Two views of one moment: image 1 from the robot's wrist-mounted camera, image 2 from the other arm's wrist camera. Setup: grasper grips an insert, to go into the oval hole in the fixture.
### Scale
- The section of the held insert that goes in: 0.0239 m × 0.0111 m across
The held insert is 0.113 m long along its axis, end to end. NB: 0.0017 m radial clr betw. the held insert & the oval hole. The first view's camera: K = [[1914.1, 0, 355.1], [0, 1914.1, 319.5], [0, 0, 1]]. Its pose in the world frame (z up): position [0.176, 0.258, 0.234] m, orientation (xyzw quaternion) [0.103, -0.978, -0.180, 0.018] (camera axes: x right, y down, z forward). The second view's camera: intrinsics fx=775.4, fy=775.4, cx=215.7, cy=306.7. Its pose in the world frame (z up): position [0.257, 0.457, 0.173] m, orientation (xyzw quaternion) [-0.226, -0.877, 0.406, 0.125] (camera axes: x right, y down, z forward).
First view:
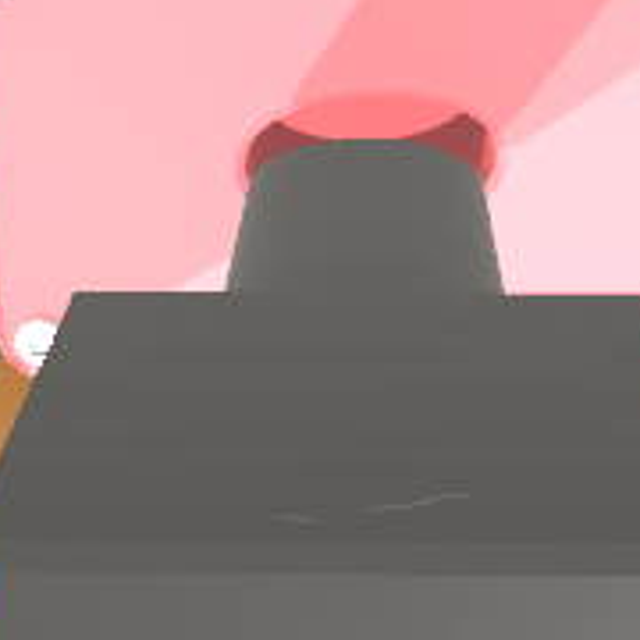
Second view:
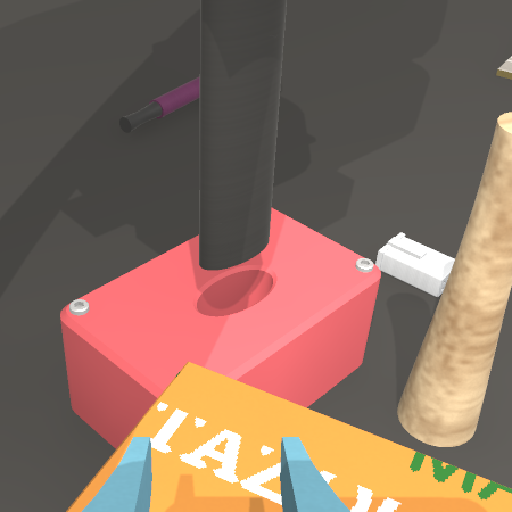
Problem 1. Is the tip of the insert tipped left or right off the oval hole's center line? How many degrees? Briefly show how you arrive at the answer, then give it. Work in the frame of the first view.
Tip at (366, 191)
50 mm back along its center line: (362, 374)
If it were straight, that would be at (368, 384)
The difference has a component of 5.7 px left
At about 13.18 px/mm, that's 5.7 / 13.18 = 0.4 mm
Its back end leans asin(0.4 / 50) = 0° that way
Answer: 0°

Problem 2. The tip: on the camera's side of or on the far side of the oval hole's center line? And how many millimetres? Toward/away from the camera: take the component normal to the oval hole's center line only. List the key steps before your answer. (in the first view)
The first view: tip at (366, 191), oval hole at (370, 163)
The second view: tip at (234, 250), oval hole at (235, 289)
Let g be the gap along the axis, d the offset away from the first view's camera, and s the offset to the right in the first view
s ≈ -0.5 mm
In the first view it looks 2.8 mm out along the axis: 0.28 g + 0.96 d = 2.8
In the second view it looks 10.5 mm out along the axis: 0.78 g - 0.43 d + 0.45 s = 10.5
Solving: g = 13.2 mm, d = -0.9 mm
Answer: Camera's side, 0.9 mm

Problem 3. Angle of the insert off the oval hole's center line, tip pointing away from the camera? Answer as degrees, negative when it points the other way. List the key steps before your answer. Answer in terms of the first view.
Tip at (366, 191)
50 mm back along its center line: (362, 374)
If it were straight, that would be at (368, 384)
The difference has a component of 9.6 px towards the camera
At about 12.18 px/mm, that's 9.6 / 12.18 = 0.8 mm
Its back end leans asin(0.8 / 50) = 1° that way, so its tip points away from the camera
Answer: 1

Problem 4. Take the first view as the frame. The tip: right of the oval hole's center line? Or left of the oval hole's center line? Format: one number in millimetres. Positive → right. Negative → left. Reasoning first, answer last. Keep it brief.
Tip at (366, 191), oval hole at (370, 163)
Gap along the axis ≈ 13.2 mm
Pushed straight in, it lands at (365, 155)
Its miss has a component of 4.8 px left
Scale that way ≈ 9.36 px/mm
Offset = 4.8 / 9.36 = 0.5 mm
Answer: -0.5

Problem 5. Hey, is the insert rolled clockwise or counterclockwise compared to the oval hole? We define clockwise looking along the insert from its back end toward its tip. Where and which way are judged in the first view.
Clockwise

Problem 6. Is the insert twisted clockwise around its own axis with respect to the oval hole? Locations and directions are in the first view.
Yes
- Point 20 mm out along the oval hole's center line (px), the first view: (371, 220)
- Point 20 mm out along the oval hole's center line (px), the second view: (239, 230)
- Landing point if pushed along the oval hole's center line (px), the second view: (232, 288)
